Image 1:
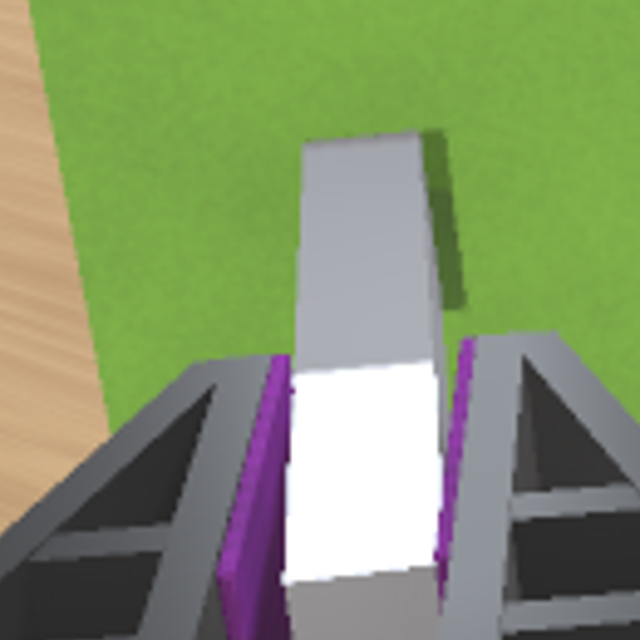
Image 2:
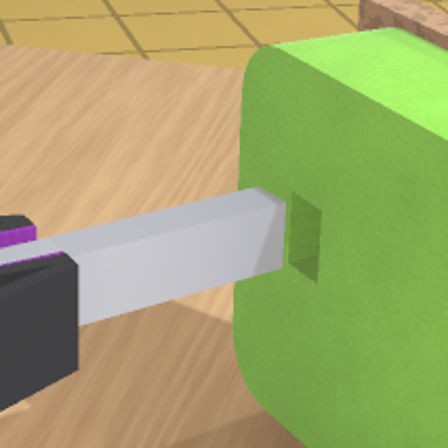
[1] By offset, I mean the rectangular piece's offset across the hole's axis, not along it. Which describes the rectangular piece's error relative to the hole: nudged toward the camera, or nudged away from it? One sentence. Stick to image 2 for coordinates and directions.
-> It's nudged toward the camera.

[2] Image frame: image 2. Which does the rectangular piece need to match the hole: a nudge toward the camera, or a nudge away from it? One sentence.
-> It needs a nudge away from the camera.

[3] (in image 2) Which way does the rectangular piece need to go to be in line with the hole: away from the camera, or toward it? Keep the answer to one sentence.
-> It needs to go away from the camera.

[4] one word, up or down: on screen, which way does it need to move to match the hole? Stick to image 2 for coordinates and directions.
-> down

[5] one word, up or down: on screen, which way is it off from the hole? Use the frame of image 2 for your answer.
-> up

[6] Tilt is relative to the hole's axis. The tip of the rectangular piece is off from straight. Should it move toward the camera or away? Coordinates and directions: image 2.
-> toward

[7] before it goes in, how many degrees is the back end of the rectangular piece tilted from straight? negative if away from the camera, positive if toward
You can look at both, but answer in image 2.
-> +5°

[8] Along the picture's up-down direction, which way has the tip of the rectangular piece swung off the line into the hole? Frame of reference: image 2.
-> Upward
